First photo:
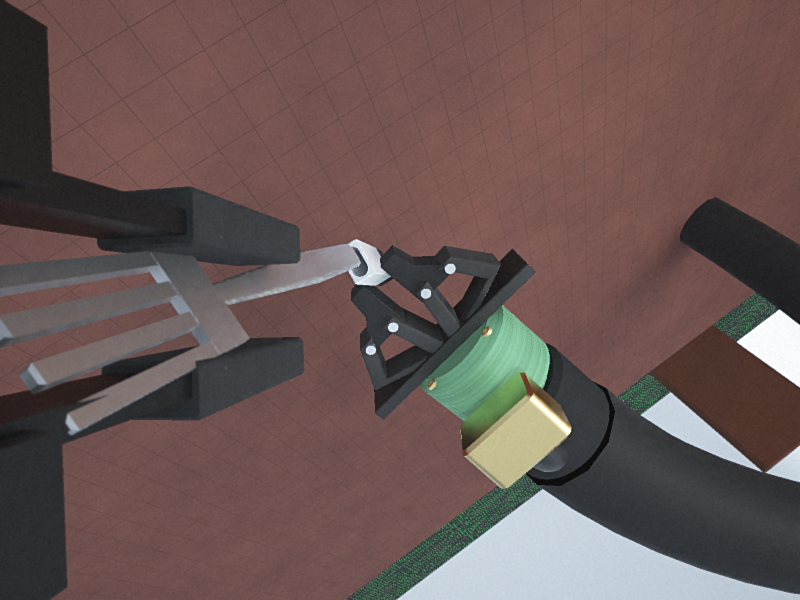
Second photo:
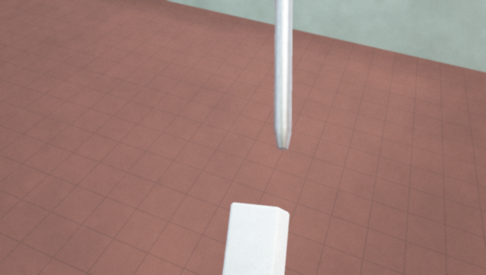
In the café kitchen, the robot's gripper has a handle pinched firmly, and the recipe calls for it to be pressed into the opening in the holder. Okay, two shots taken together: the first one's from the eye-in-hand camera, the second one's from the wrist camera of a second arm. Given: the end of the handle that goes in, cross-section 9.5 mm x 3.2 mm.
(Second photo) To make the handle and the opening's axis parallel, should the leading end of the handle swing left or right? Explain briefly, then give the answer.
Leading end at [282, 148]
20 mm back along its center line: [283, 59]
If it were straight, that would be at [290, 64]
The difference has a component of 7.5 px left
At about 4.45 px/mm, that's 7.5 / 4.45 = 1.7 mm
Its tail end leans asin(1.7 / 20) = 5° that way, so its leading end points right
So: Left

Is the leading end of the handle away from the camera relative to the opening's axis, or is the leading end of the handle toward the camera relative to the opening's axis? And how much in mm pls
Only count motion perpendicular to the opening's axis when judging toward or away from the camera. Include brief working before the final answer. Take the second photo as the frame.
The second photo: leading end at [282, 148], opening at [262, 207]
The first photo: leading end at [353, 254], opening at [356, 261]
Let g be the gap along the axis, d the offset away from the second photo's camera, and s the offset to the right in the second photo
s ≈ 3.0 mm
In the second photo it looks 13.0 mm out along the axis: 1.0 g - 0.05 d = 13.0
In the first photo it looks 1.4 mm out along the axis: 0.25 g + 0.8 d - 0.54 s = 1.4
Solving: g = 13.0 mm, d = -0.3 mm
So: Toward, 0.3 mm

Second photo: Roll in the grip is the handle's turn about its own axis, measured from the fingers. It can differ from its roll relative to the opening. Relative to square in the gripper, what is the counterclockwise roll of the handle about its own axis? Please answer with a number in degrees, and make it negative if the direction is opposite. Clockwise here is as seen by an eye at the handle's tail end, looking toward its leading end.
31

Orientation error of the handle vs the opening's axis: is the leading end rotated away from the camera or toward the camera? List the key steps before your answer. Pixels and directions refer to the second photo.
Leading end at [282, 148]
20 mm back along its center line: [283, 59]
If it were straight, that would be at [290, 64]
The difference has a component of 4.9 px toward the camera
At about 2.02 px/mm, that's 4.9 / 2.02 = 2.4 mm
Its tail end leans asin(2.4 / 20) = 7° that way, so its leading end points away from the camera
So: Away
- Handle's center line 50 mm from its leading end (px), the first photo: [310, 267]
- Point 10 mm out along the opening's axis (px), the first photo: [349, 259]
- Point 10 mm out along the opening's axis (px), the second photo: [267, 161]
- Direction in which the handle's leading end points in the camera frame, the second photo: [-0.02, 0.99, -0.12]
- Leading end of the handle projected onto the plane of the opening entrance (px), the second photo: [276, 209]
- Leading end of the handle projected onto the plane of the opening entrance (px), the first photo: [362, 257]

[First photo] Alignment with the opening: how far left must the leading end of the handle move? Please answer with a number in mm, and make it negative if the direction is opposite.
2.4

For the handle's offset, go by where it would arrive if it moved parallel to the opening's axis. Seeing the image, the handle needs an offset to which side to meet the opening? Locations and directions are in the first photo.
The left
